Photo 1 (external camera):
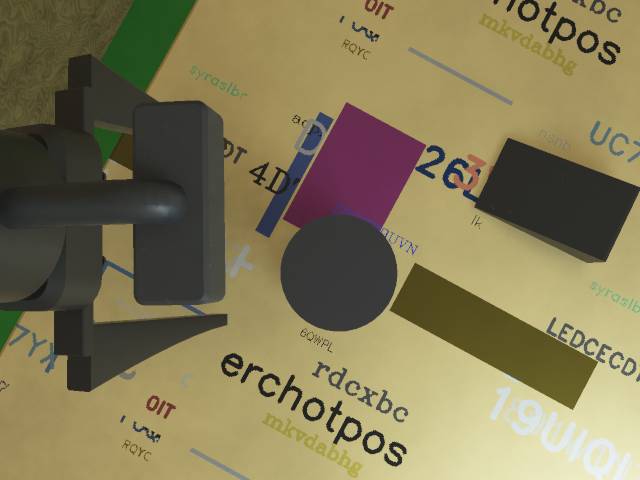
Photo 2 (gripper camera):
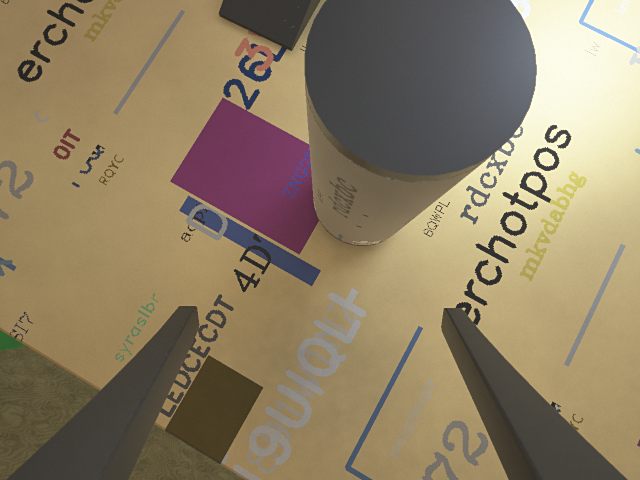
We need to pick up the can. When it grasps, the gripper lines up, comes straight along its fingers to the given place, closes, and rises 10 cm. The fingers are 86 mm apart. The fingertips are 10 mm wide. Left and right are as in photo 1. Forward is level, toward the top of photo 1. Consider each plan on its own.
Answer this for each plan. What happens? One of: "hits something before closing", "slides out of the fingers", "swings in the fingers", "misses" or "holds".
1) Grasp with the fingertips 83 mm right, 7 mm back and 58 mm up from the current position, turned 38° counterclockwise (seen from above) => slides out of the fingers
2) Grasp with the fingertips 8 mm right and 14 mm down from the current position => misses
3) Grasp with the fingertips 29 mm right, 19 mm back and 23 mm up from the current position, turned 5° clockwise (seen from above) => misses
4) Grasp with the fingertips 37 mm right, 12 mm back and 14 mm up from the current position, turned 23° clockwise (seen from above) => slides out of the fingers
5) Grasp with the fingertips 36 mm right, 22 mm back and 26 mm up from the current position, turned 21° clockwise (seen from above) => slides out of the fingers
